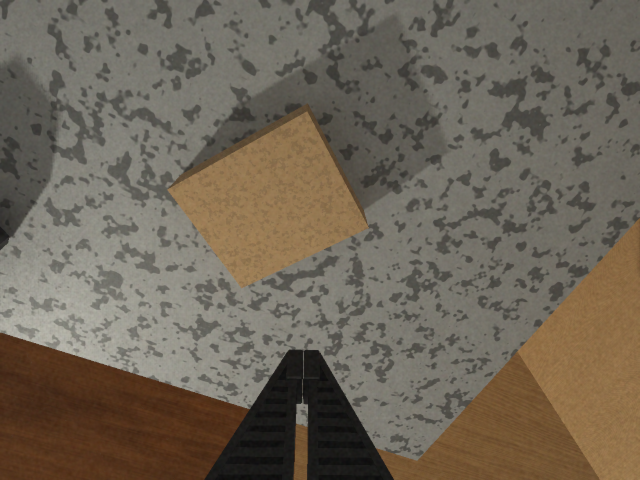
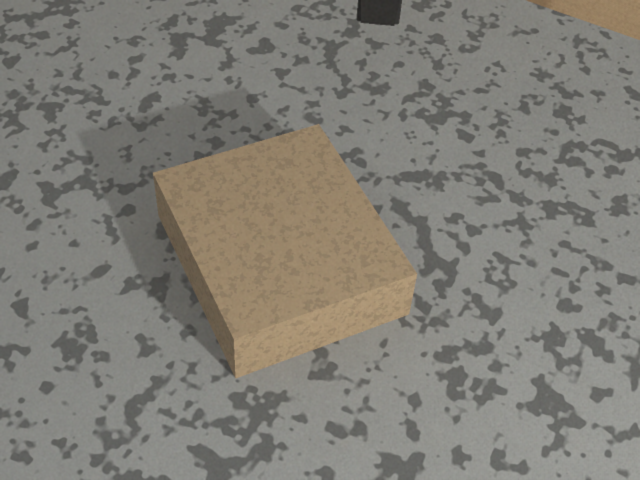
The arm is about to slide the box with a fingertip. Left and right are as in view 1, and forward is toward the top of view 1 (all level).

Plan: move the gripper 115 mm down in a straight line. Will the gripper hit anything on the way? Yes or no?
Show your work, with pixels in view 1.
Path of the gripper's tip: [303, 362] to [306, 234]
Height above the table: 114 mm to -2 mm
After 88 mm, a finger hits the box at [316, 246].
Answer: Yes
